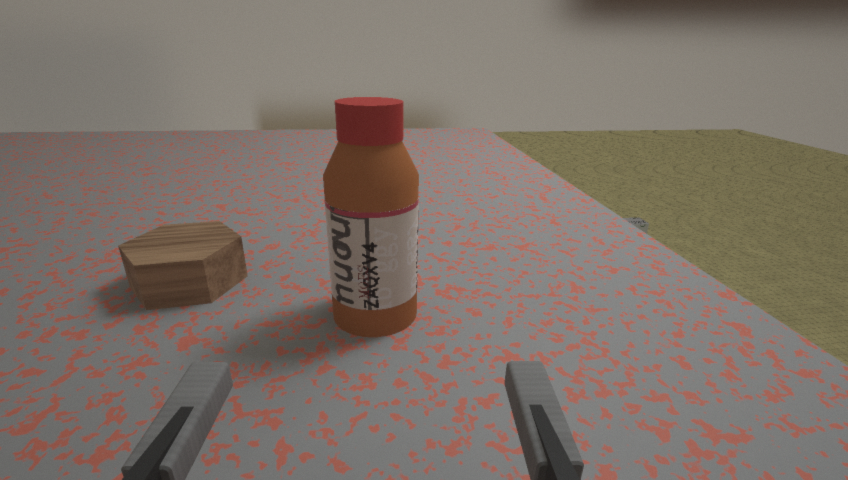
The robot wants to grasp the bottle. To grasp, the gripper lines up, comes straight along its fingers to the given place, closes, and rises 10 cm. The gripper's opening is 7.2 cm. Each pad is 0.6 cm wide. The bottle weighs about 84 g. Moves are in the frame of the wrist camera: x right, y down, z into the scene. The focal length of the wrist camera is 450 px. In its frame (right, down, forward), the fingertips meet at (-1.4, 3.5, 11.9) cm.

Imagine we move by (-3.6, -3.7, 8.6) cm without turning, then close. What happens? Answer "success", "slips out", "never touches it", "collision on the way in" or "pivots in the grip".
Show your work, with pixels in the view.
Open fingertips: (232, 235) and (391, 236)
Their height above the table: 4.3 cm
Way in: a finger hits the bottle at (392, 244).
Answer: collision on the way in

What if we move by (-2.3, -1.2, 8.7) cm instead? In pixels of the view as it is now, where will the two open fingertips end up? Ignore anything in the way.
(263, 291) and (421, 291)

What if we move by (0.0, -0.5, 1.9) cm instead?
(257, 337) and (494, 337)

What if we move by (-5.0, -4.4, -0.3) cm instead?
(30, 204) and (313, 206)

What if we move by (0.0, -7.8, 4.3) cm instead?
(282, 118) and (483, 121)

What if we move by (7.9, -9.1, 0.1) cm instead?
(532, 25) and (798, 31)

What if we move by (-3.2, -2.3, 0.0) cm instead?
(110, 286) and (385, 287)

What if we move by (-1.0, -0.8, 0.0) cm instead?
(194, 343) and (468, 342)
